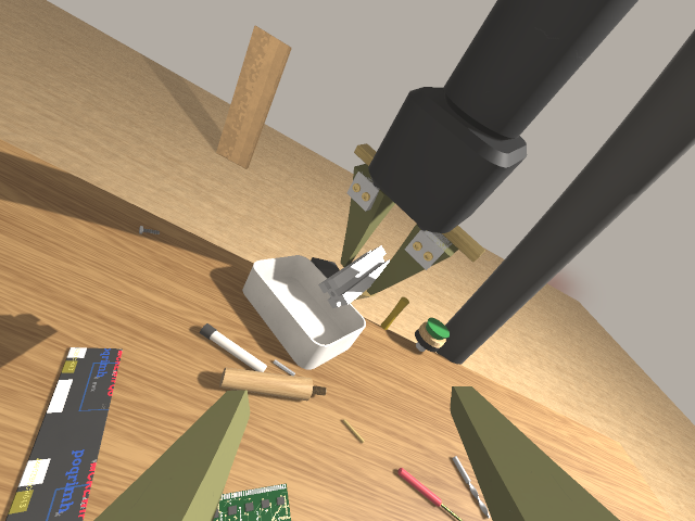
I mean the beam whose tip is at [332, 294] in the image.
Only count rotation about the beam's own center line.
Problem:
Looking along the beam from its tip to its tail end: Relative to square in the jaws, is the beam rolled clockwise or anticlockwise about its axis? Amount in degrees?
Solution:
clockwise, 22 degrees

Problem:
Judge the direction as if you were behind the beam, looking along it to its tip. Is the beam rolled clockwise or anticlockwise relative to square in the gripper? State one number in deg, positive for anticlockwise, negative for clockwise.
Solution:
22

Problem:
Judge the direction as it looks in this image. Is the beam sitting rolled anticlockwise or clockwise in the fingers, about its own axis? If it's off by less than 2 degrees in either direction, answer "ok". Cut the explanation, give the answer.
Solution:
clockwise
